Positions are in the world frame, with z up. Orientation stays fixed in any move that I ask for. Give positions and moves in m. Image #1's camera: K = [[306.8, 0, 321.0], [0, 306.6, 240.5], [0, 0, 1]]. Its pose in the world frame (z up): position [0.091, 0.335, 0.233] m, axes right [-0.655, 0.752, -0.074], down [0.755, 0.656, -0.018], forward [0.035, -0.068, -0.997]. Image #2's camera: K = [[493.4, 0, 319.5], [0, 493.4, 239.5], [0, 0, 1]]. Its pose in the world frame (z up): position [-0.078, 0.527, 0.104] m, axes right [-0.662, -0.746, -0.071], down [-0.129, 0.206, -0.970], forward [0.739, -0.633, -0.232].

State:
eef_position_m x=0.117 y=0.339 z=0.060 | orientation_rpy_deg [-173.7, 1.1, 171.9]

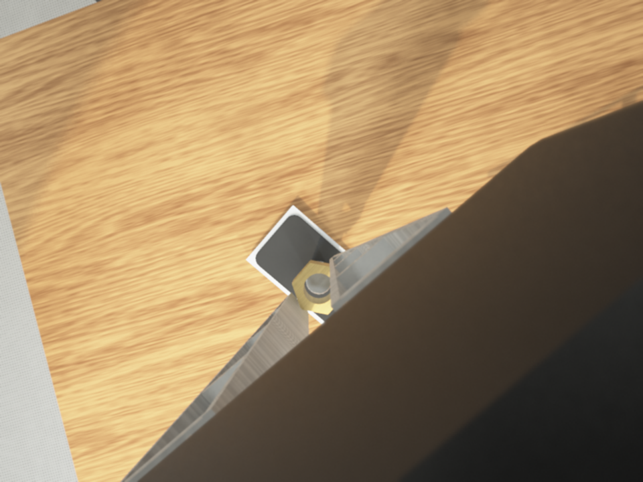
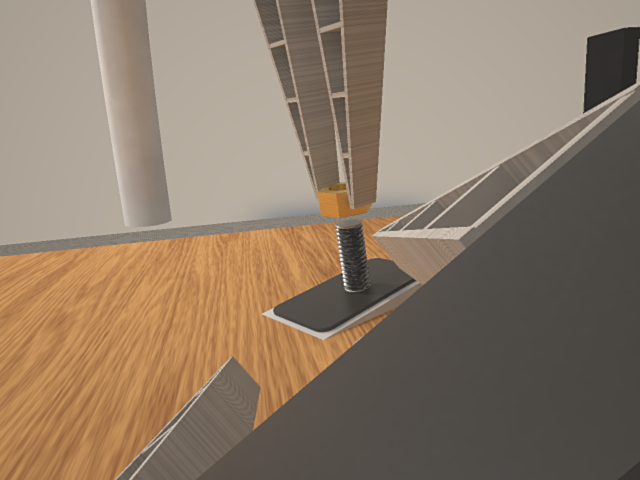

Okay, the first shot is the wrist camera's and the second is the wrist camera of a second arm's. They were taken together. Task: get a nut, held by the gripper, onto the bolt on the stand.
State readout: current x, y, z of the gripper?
x=0.117 y=0.339 z=0.060
